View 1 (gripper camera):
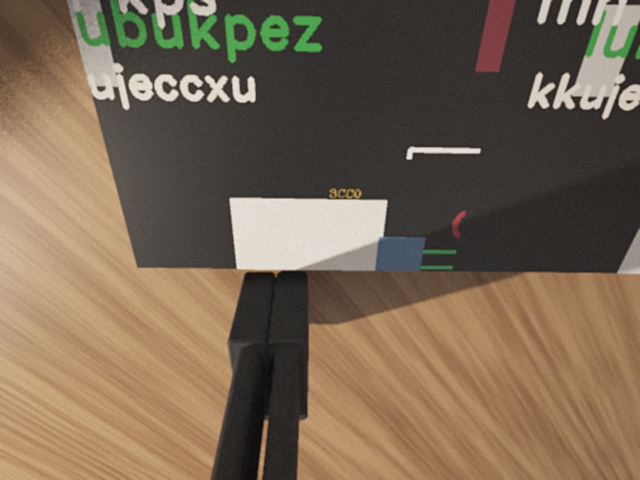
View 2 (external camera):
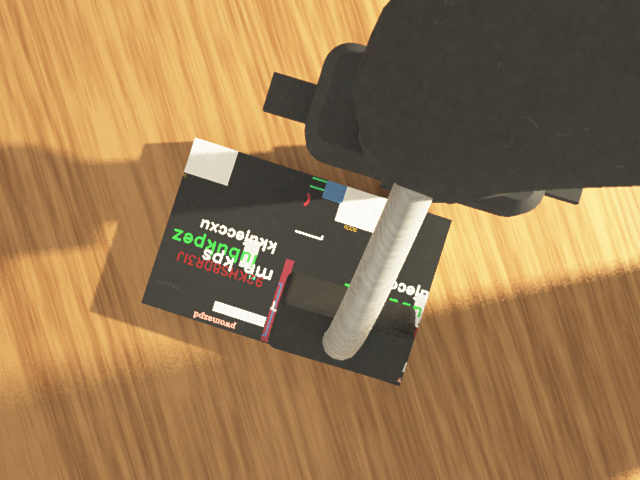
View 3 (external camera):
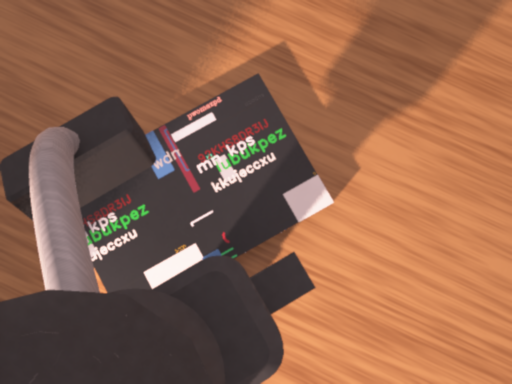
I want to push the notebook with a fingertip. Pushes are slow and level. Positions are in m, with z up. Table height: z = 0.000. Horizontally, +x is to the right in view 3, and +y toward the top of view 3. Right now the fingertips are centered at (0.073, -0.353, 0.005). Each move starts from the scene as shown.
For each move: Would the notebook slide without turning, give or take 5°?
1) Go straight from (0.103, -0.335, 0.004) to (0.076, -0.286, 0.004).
Yes
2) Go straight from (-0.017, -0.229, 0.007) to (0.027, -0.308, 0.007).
No
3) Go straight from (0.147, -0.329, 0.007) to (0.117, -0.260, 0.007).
No
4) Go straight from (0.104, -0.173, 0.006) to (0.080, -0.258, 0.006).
No
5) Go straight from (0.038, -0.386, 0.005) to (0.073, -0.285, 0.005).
No
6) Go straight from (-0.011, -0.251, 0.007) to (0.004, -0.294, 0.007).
No
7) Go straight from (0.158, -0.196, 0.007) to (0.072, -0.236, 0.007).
No
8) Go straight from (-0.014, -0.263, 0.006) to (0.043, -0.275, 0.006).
No
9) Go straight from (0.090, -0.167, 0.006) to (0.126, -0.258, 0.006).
No
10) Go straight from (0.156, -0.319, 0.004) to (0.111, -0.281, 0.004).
No
